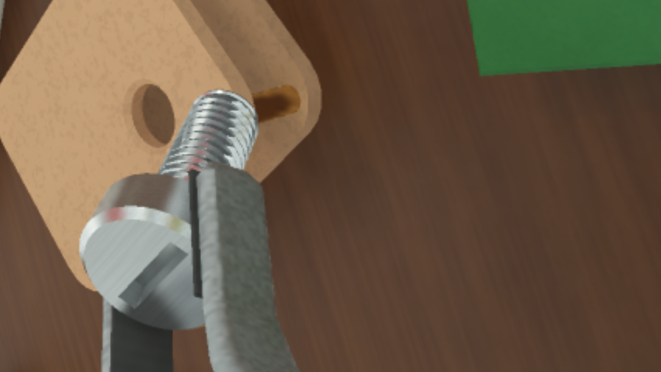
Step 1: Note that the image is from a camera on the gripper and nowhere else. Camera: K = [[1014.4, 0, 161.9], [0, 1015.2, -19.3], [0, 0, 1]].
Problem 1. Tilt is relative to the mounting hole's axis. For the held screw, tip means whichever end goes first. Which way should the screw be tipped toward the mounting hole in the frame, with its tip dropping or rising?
dropping
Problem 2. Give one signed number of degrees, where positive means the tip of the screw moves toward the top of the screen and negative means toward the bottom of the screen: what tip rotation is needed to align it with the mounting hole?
-29
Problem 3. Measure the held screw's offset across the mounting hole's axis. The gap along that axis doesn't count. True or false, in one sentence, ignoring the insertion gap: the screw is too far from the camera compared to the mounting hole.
False, it is not too far from the camera.
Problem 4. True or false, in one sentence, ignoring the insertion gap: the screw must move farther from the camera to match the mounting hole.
True, it must move farther from the camera.
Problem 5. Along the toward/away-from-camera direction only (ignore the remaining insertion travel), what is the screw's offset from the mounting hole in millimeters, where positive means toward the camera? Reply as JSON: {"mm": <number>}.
{"mm": 31}
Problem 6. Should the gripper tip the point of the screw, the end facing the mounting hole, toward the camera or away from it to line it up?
Toward the camera
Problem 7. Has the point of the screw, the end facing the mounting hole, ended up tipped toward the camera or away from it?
Away from it
